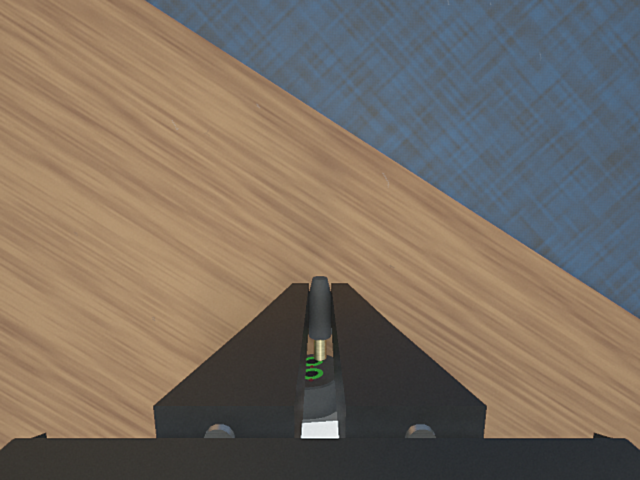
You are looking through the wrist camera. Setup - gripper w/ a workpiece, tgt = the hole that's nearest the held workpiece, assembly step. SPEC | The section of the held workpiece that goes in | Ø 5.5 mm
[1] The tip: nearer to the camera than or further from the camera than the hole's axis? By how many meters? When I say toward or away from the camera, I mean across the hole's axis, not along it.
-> 0.0002 m nearer
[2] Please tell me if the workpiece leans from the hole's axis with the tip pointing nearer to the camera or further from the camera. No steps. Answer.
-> further
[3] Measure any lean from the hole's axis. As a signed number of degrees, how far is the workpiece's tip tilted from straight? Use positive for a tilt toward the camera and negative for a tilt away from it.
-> -7.2°
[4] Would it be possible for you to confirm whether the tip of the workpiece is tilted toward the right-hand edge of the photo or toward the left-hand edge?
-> It is tilted toward the left-hand edge.
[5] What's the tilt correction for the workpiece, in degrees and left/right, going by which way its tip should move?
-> 4.0° right
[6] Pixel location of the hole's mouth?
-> [311, 373]
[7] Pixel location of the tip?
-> [320, 358]
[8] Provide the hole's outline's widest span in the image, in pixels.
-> 14
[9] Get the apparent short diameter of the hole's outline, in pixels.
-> 6
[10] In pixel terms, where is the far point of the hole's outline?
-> [311, 370]
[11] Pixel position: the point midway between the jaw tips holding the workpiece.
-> [320, 302]
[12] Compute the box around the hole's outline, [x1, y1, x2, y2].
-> [304, 370, 318, 377]
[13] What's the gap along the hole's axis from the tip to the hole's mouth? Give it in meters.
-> 0.0064 m
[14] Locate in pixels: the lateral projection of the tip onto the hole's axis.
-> [310, 359]
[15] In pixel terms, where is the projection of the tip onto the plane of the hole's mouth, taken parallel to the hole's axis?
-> [321, 373]
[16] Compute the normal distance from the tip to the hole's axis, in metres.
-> 0.0042
